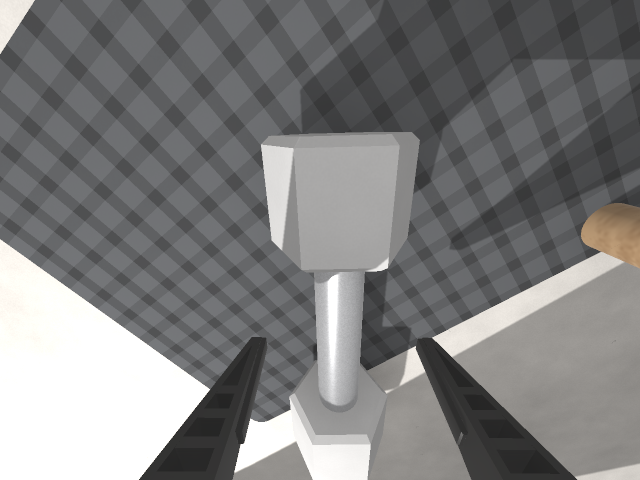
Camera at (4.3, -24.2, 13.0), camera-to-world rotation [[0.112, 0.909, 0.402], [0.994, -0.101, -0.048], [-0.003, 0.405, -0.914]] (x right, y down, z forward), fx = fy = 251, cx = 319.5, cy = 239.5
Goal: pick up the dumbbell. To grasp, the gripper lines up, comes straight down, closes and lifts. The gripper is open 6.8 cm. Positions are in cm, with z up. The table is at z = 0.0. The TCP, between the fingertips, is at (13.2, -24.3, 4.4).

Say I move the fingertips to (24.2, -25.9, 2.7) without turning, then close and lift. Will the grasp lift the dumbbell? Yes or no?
No
